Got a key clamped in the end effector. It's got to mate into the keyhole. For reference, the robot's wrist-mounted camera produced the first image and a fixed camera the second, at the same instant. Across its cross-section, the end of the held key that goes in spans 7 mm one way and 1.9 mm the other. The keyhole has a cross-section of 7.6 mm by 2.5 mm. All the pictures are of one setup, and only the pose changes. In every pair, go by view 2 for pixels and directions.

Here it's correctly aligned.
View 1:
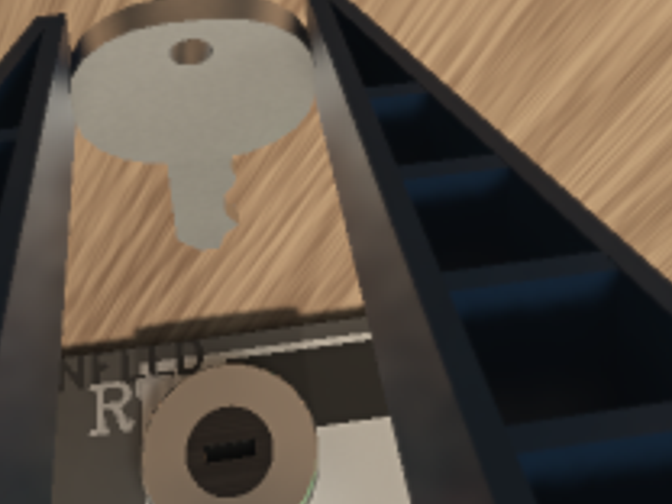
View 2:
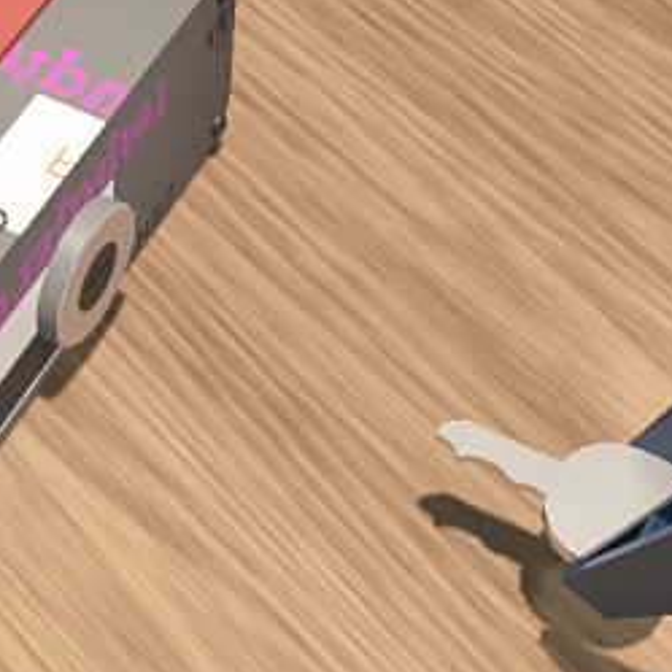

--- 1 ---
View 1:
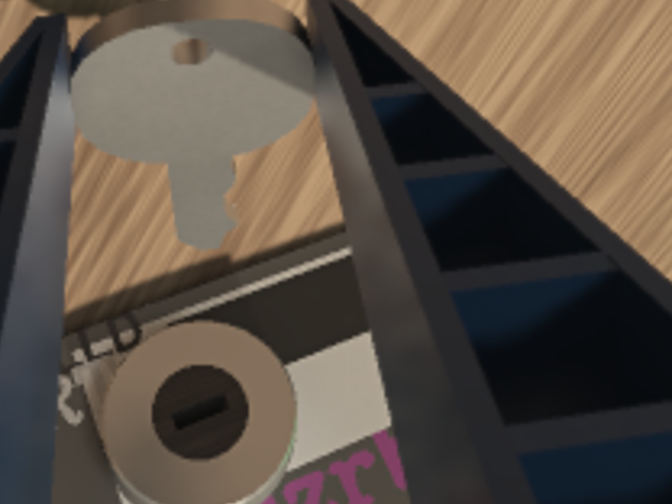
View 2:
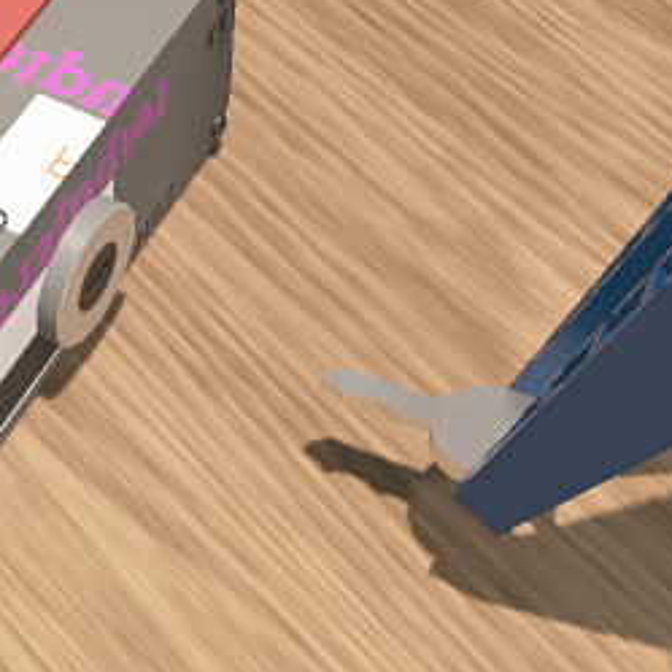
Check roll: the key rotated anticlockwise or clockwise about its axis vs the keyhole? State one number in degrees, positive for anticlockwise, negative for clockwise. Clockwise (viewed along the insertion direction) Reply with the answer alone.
-17

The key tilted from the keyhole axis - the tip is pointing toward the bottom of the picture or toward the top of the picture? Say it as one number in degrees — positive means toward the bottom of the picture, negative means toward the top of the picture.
+5
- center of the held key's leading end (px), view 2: (321, 378)
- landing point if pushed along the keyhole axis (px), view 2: (97, 277)
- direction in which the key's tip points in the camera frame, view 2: [-0.91, -0.29, 0.30]
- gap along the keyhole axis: 42 mm

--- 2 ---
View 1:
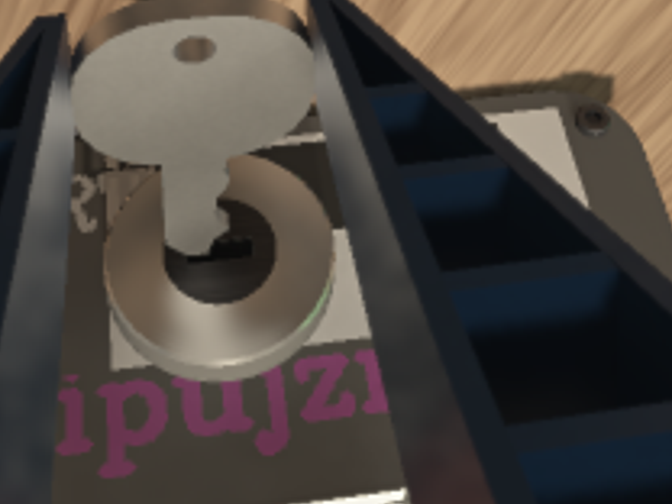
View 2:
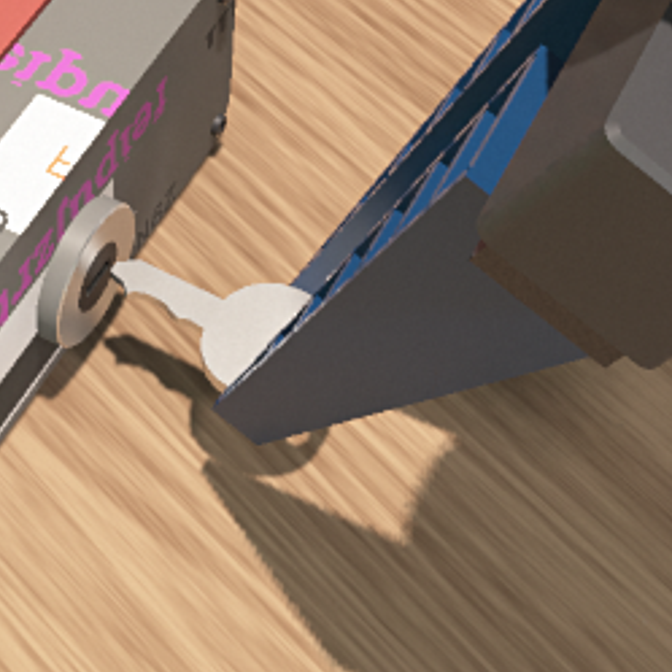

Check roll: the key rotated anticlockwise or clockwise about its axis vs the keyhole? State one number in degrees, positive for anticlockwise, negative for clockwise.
+1

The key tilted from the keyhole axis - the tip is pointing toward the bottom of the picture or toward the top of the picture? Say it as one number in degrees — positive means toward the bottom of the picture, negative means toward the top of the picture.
-2

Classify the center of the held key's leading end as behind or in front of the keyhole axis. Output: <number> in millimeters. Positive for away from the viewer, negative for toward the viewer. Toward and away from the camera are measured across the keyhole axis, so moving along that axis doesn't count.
+1
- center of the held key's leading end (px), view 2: (113, 269)
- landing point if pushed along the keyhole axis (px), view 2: (105, 266)
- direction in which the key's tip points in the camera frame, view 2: [-0.85, -0.39, 0.35]
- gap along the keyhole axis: 2 mm

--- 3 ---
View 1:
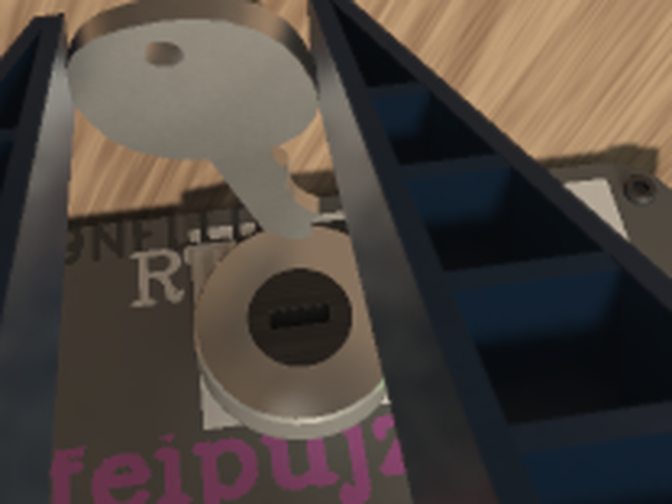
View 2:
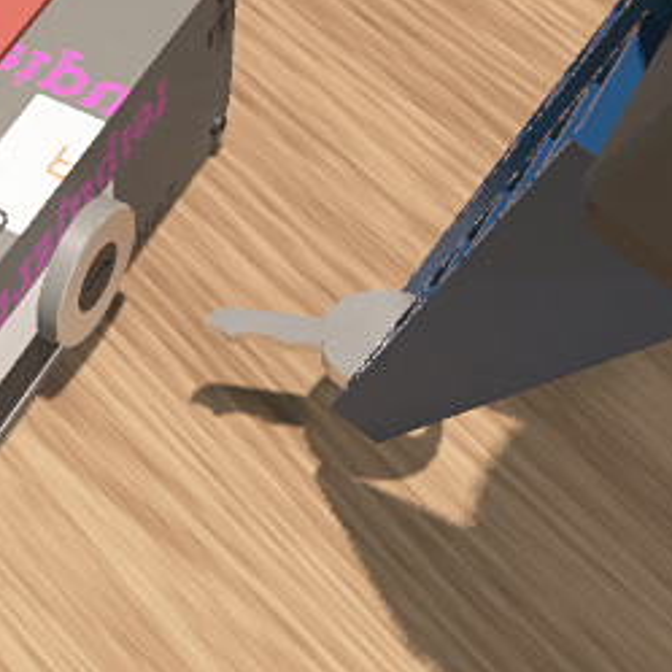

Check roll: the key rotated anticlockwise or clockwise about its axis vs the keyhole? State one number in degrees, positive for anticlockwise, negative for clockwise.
-10

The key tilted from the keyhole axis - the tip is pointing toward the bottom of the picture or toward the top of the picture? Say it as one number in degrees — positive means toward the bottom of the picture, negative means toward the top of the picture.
+17

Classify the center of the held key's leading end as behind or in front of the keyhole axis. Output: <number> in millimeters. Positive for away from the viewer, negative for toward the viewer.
-1
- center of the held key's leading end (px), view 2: (205, 322)
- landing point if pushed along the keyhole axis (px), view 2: (96, 274)
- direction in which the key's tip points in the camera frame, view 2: [-0.98, -0.11, 0.14]
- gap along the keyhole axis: 21 mm
